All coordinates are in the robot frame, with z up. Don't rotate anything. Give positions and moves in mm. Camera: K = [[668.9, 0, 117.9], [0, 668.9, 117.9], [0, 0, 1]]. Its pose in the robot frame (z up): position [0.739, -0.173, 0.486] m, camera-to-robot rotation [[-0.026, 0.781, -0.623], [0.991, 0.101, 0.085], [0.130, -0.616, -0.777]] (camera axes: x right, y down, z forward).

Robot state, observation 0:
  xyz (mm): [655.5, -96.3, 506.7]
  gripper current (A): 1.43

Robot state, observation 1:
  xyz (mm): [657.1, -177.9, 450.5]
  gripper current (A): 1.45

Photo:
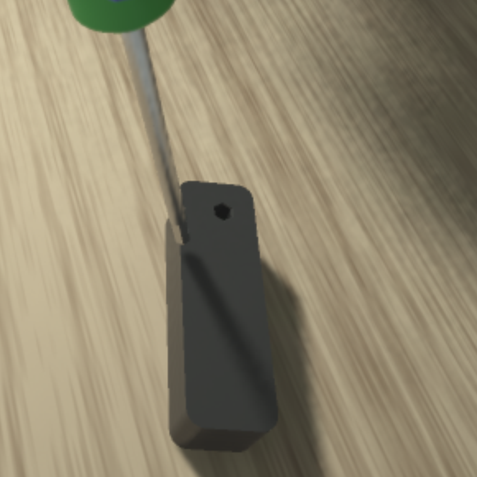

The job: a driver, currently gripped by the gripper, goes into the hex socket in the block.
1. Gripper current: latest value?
1.45 A
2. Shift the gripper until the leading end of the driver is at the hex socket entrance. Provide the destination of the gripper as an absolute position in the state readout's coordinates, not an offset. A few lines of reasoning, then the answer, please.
Now at [657.1, -177.9, 450.5]
Move by [-10.9, 12.1, -3.6]
x: 657.1 - 10.9 = 646.2
y: -177.9 + 12.1 = -165.8
z: 450.5 - 3.6 = 446.9
=> [646.2, -165.8, 446.9]
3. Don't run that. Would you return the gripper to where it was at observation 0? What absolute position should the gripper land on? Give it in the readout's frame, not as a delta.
[655.5, -96.3, 506.7]
